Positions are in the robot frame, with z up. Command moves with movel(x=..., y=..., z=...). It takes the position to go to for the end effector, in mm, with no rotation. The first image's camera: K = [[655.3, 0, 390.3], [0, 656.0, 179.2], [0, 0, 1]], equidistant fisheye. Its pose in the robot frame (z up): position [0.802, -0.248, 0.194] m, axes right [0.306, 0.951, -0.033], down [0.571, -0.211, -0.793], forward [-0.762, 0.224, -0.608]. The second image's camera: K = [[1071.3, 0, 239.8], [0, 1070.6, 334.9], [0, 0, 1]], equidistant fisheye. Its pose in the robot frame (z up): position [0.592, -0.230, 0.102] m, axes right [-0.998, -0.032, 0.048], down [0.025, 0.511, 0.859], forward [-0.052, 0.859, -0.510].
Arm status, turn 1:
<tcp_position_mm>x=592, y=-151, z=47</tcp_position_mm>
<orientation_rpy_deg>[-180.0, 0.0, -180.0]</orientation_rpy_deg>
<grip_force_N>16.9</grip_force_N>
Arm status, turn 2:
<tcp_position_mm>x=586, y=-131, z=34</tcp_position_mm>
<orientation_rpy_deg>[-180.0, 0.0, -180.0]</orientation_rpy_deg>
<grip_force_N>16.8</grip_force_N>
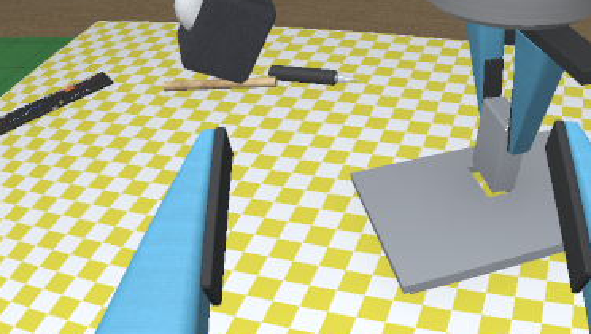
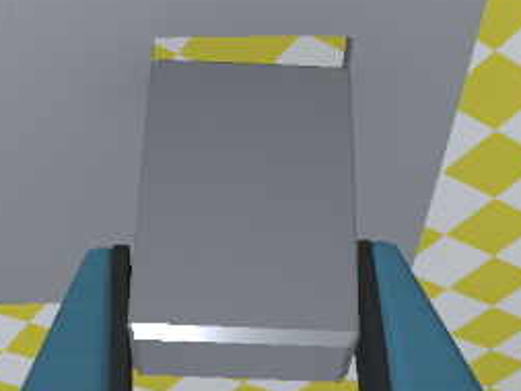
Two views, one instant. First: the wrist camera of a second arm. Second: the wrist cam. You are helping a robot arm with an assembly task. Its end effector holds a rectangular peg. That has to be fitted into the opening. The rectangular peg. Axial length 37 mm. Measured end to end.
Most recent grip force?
16.8 N
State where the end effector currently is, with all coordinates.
x=586, y=-131, z=34
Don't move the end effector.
movel(x=586, y=-131, z=34)
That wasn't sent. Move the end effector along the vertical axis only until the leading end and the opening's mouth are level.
movel(x=586, y=-131, z=33)
